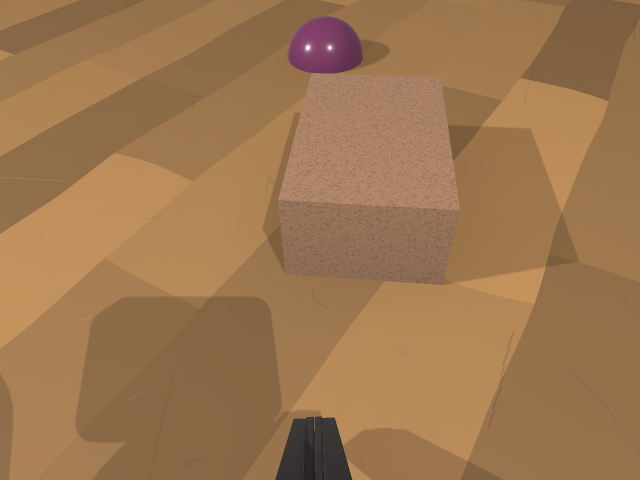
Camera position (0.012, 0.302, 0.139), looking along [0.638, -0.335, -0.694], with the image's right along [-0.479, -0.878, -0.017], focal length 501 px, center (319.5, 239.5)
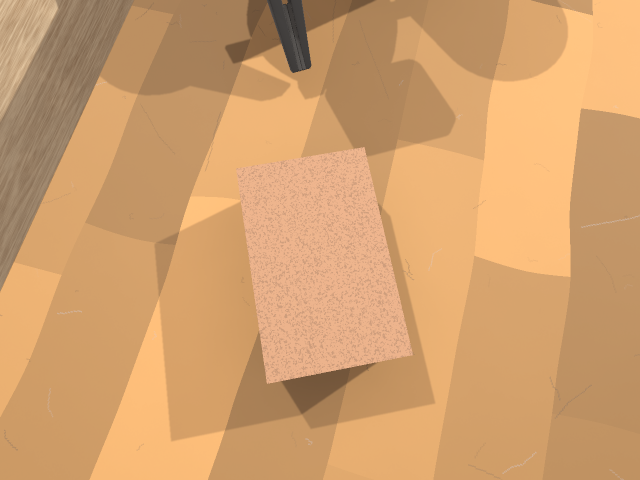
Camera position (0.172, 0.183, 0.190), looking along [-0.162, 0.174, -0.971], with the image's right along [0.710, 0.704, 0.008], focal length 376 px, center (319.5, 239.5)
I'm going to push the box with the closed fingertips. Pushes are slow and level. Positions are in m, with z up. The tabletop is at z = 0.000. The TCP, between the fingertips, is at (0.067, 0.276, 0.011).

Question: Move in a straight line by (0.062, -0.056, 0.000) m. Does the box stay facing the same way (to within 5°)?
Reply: Yes

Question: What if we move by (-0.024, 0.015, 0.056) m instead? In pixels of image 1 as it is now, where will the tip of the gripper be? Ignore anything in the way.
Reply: (292, 442)

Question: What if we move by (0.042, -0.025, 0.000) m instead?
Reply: (320, 288)

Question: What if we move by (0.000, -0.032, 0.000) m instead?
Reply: (413, 376)

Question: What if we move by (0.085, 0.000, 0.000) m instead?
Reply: (206, 237)

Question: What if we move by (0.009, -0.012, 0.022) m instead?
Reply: (337, 340)
